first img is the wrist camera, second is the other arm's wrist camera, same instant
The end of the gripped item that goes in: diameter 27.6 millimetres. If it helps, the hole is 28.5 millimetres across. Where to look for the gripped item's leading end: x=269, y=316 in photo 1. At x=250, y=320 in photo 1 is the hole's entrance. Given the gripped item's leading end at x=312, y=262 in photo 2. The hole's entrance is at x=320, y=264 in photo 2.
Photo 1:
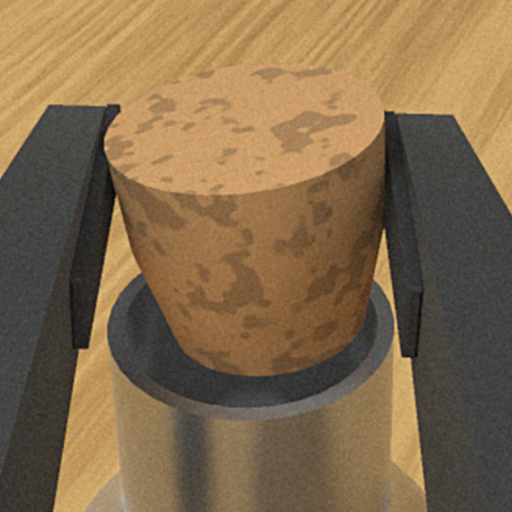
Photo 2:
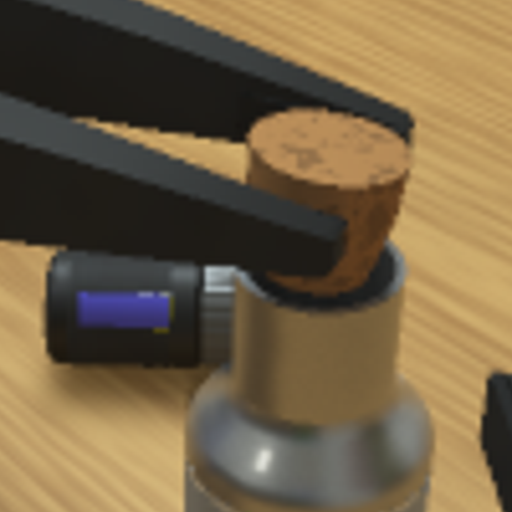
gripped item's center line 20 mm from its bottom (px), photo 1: x=248, y=158
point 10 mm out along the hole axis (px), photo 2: x=323, y=218
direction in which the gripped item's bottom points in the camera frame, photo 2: [-0.08, 0.84, 0.54]
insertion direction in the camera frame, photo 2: [0.02, 0.81, 0.58]
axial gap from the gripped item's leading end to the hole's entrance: 1.3 mm
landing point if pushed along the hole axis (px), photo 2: x=311, y=268
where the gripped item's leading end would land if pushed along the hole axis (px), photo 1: x=270, y=325
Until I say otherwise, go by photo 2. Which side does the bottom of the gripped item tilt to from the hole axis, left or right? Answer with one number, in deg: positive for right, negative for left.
-5
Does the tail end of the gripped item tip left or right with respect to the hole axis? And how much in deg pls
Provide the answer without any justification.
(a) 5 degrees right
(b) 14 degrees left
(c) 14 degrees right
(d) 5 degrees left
a
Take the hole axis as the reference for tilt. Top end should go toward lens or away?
toward
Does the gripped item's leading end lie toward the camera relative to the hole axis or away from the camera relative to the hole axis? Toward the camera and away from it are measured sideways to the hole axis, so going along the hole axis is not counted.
toward
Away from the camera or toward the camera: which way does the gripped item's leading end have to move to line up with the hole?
away
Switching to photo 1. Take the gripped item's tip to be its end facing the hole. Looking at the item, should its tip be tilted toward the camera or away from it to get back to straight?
away
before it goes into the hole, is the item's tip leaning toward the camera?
yes
